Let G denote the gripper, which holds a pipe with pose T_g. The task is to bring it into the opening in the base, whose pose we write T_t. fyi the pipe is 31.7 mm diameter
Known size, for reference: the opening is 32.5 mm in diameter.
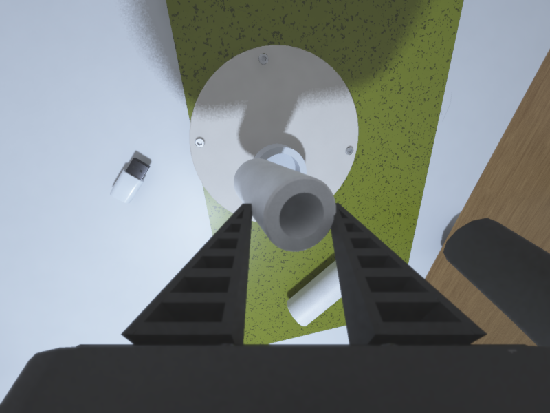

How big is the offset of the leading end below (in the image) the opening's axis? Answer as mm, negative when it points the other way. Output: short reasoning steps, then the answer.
Leading end at [257, 182], opening at [280, 174]
Gap along the axis ≈ 26.2 mm
Pushed straight in, it lands at [252, 172]
Its miss has a component of 4.0 px up in the image
Scale that way ≈ 1.25 px/mm
Offset = 4.0 / 1.25 = 3.2 mm
So: -3.2
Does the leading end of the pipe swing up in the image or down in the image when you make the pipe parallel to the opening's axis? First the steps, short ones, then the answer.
Leading end at [257, 182]
50 mm back along its center line: [283, 202]
If it were straight, that would be at [272, 214]
The difference has a component of 10.4 px up in the image
At about 1.92 px/mm, that's 10.4 / 1.92 = 5.4 mm
Its back end leans asin(5.4 / 50) = 6° that way, so its leading end points down in the image
So: up
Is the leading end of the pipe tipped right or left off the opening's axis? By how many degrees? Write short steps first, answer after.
Leading end at [257, 182]
50 mm back along its center line: [283, 202]
If it were straight, that would be at [272, 214]
The difference has a component of 11.9 px right
At about 2.06 px/mm, that's 11.9 / 2.06 = 5.8 mm
Its back end leans asin(5.8 / 50) = 7° that way, so its leading end points left
So: left, 7°
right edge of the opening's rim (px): [300, 173]
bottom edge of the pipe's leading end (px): [258, 205]
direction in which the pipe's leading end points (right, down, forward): [-0.32, -0.28, 0.91]
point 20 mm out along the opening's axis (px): [287, 182]
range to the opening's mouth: 18.9 cm
